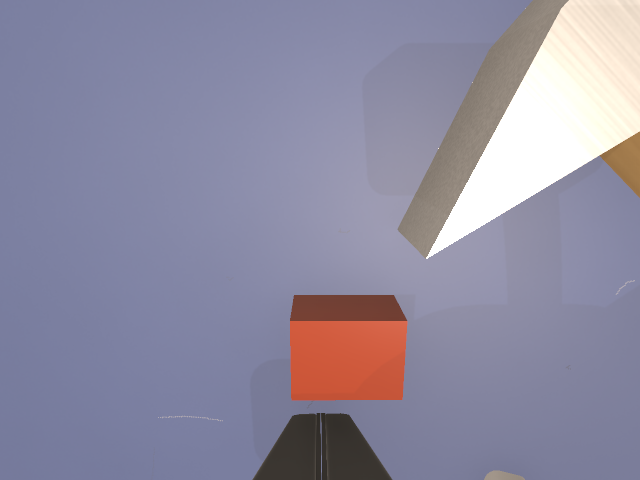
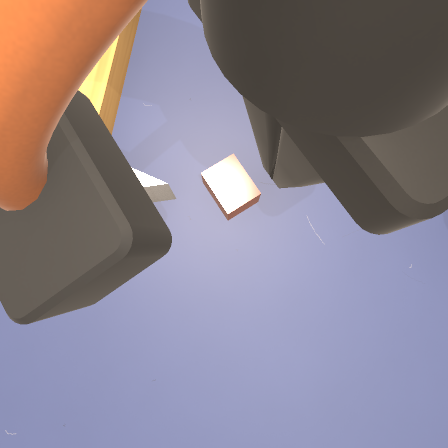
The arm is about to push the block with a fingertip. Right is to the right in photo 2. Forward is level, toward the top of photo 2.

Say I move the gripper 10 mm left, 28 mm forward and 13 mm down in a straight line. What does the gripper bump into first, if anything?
The table
